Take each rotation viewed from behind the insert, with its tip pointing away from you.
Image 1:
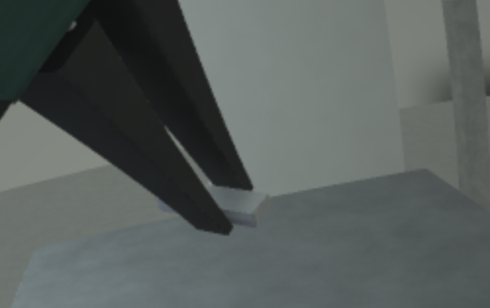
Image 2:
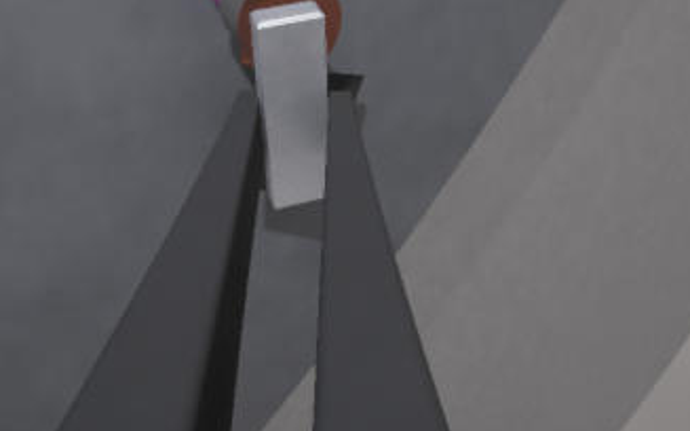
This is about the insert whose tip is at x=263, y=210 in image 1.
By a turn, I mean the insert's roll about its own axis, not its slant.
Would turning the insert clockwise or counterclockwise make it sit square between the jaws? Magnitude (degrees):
19.7° clockwise
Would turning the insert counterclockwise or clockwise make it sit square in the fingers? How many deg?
19.7° clockwise
